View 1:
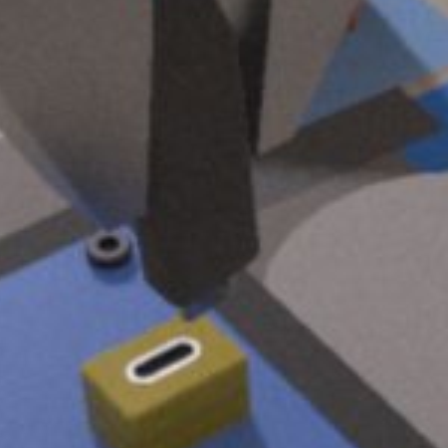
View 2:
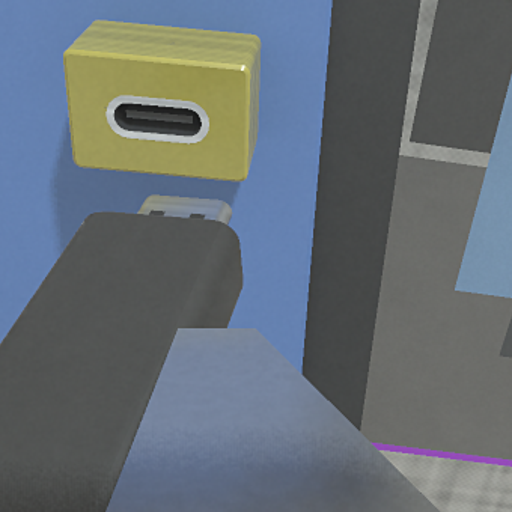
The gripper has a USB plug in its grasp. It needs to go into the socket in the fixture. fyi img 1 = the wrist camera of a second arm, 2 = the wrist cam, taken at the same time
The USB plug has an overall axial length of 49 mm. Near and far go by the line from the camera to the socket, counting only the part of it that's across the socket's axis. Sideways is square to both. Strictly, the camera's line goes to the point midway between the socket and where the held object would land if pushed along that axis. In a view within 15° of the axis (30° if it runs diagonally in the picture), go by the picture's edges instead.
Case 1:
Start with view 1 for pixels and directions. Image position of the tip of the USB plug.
[208, 302]

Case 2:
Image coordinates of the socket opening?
[163, 360]

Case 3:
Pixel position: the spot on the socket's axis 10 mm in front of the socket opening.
[157, 302]

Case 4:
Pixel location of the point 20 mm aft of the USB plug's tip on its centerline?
[191, 193]

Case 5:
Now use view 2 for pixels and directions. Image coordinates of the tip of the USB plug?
[188, 207]

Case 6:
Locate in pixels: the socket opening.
[157, 119]

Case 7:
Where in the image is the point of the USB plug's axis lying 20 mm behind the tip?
[113, 352]

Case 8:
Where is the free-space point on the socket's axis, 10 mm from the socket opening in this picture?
[135, 161]

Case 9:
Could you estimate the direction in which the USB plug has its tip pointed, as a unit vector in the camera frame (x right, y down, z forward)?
[0.15, -0.65, 0.75]

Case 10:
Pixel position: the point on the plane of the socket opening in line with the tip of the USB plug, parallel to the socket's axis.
[206, 161]

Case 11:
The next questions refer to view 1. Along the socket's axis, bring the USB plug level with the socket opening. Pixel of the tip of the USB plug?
[213, 362]

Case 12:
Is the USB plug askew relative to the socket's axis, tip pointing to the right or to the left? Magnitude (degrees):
2° right

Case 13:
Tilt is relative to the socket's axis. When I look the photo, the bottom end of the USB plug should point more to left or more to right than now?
left

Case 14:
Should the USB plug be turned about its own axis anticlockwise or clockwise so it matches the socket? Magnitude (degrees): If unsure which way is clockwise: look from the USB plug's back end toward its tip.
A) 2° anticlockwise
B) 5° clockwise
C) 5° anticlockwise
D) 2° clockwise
B

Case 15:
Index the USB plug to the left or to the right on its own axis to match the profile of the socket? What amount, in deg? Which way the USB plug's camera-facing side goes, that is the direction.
5° left

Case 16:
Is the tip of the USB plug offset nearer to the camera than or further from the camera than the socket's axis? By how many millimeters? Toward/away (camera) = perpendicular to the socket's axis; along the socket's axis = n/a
1.1 mm nearer

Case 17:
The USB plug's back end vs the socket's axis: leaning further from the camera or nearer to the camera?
Nearer

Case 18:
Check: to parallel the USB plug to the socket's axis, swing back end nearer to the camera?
No

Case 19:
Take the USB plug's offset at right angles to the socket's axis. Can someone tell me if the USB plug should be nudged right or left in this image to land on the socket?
It should be nudged left.

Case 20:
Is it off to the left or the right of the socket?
right

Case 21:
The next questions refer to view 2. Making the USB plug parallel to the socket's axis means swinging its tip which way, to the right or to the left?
Left

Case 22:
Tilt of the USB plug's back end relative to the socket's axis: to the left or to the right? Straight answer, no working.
Left
